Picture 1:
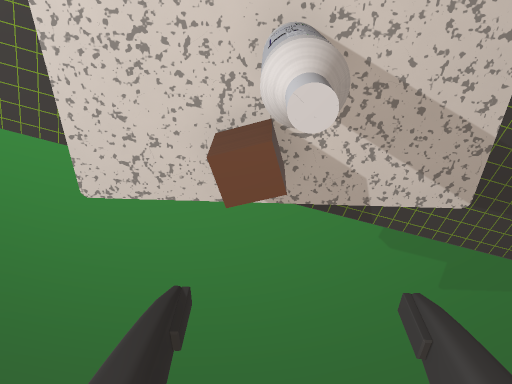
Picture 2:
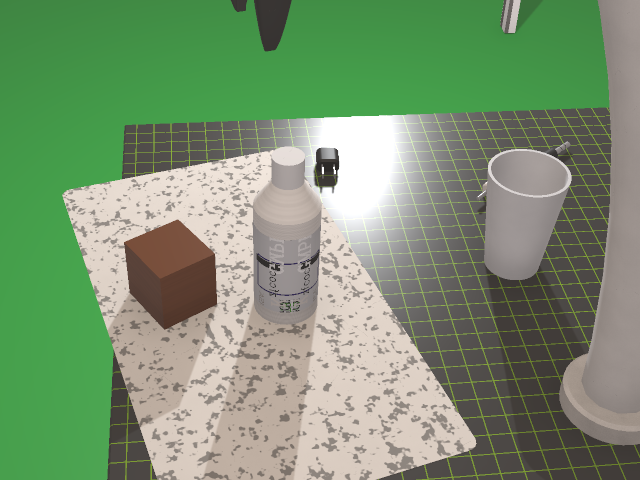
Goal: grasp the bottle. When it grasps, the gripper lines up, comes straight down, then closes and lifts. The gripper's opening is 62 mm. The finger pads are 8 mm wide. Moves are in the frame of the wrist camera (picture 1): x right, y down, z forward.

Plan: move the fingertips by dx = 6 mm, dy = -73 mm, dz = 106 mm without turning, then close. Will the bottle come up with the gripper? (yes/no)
no
